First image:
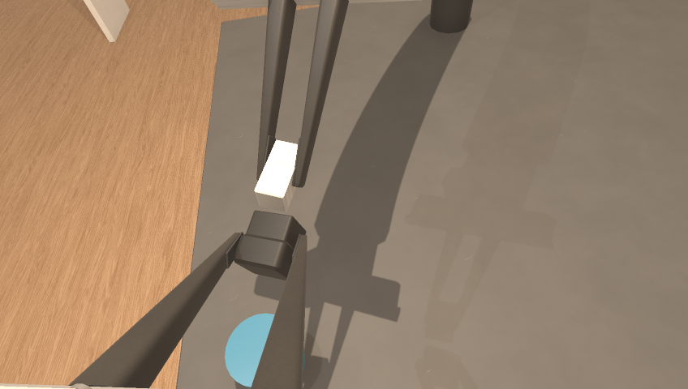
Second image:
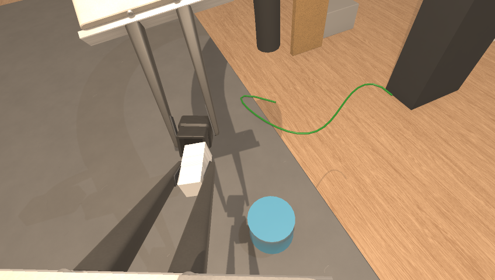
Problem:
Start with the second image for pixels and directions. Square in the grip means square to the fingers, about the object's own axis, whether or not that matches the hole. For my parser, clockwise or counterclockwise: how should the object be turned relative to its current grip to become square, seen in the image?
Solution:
clockwise

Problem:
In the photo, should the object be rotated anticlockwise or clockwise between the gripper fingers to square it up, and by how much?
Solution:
It should be rotated 13.3° clockwise between the fingers.

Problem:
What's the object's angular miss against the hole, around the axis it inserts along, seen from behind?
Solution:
13.4 degrees counterclockwise

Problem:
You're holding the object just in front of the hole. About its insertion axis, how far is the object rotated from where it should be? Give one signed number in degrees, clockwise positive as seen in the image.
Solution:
-13.4°

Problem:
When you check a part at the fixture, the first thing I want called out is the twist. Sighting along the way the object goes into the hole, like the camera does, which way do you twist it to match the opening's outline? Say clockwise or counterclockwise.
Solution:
clockwise

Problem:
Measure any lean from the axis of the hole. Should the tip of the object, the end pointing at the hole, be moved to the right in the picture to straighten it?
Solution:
Yes

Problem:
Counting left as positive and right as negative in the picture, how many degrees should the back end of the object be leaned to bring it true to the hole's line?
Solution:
4.1°

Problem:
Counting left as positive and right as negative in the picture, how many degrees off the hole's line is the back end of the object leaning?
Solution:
-4.1°

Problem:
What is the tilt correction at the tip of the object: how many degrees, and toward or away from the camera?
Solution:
6.7° away from the camera

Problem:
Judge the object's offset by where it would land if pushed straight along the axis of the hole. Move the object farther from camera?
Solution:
Yes

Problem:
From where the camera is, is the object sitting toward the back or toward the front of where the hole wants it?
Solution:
front

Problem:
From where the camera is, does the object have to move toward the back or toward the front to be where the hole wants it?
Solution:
back

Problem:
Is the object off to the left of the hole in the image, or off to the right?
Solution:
It's off to the right.

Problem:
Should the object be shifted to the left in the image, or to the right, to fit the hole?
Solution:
It should be shifted to the left.
